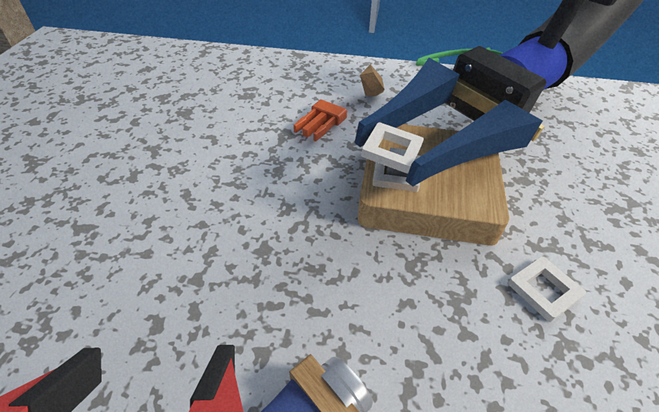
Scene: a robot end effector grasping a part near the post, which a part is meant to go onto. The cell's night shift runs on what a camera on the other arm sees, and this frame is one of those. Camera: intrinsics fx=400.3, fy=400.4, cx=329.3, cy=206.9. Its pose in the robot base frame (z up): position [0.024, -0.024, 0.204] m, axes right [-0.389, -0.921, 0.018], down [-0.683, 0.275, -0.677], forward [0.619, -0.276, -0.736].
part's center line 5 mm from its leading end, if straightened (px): (392, 144)

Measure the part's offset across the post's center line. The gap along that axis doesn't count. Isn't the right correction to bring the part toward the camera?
No
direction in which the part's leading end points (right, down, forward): [-0.12, 0.66, 0.74]
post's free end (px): (400, 155)

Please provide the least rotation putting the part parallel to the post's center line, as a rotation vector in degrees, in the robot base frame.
[-5, 3, 0]
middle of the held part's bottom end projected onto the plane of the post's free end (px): (389, 165)

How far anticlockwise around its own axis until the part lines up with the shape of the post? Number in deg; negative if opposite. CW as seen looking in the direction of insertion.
13

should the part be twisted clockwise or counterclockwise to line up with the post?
counterclockwise

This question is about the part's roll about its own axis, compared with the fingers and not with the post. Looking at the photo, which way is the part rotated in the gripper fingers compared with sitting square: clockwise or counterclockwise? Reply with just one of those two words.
counterclockwise

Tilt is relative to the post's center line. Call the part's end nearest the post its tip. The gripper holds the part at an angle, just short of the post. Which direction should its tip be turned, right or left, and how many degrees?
Right, 6 degrees

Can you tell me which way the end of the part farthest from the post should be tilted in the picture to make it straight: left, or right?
Left
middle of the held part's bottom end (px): (391, 150)

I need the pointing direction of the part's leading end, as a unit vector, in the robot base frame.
[0.05, 0.08, -1.00]

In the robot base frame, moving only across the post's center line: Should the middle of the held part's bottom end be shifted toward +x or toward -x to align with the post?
+x
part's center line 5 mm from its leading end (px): (393, 144)

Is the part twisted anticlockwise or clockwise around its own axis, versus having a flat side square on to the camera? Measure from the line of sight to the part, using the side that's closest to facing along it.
clockwise
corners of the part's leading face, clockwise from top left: (376, 129), (421, 145), (408, 174), (360, 156)
